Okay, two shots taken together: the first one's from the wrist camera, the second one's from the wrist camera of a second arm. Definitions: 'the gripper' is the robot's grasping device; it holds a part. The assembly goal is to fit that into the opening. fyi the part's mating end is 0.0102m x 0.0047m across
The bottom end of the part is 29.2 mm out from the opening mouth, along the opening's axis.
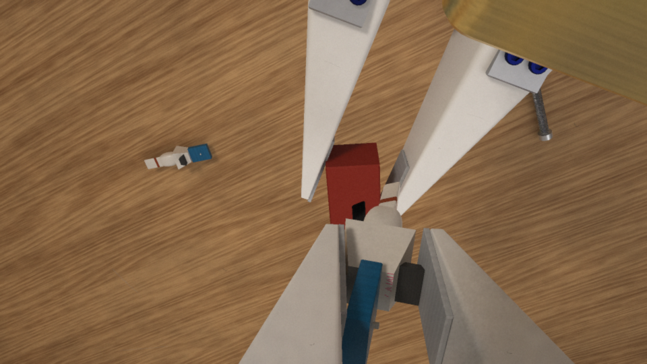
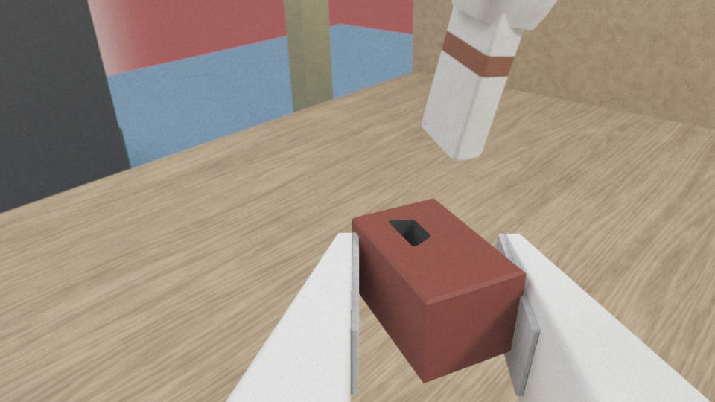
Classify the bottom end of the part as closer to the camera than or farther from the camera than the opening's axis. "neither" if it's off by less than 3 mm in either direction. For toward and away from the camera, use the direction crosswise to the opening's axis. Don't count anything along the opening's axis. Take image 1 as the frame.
closer

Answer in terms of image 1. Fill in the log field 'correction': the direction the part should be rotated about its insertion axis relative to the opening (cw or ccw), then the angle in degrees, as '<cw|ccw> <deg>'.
ccw 7

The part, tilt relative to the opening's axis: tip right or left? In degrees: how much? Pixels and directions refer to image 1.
11° right

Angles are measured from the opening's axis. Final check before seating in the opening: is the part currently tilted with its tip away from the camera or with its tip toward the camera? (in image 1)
It is tilted with its tip 7° away from the camera.

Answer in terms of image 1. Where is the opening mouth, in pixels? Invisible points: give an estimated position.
(358, 212)

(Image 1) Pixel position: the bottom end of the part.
(390, 195)

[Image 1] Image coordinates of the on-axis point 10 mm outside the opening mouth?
(360, 228)

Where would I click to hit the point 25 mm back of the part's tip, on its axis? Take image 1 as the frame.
(380, 240)

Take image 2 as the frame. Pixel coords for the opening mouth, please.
(411, 230)

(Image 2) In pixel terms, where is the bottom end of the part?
(452, 143)

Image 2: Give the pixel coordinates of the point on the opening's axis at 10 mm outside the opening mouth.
(412, 183)

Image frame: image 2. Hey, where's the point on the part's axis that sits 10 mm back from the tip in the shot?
(477, 63)

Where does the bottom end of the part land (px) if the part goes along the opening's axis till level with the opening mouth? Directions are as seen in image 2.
(441, 327)

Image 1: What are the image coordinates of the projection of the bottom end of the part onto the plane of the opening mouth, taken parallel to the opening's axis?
(382, 149)

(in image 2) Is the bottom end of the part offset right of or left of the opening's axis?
right

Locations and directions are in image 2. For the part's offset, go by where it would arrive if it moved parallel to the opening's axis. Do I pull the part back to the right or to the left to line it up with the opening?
left
